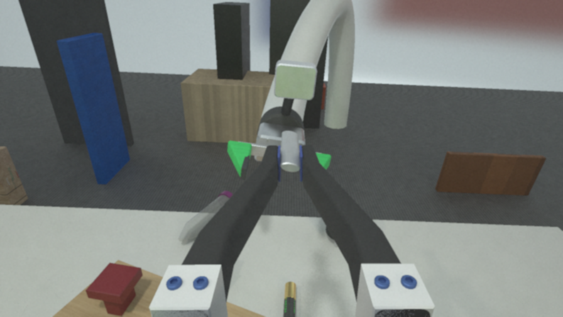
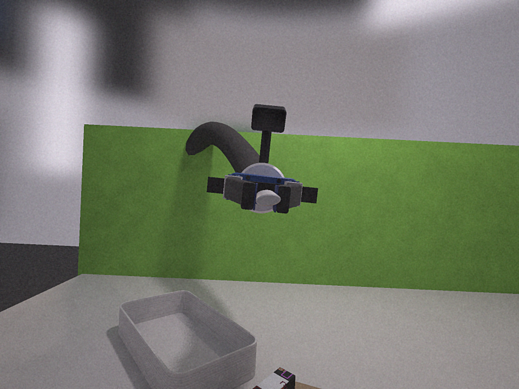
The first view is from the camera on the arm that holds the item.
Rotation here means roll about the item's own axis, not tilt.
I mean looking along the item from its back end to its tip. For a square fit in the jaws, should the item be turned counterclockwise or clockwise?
Counterclockwise
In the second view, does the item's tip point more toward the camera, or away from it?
Toward
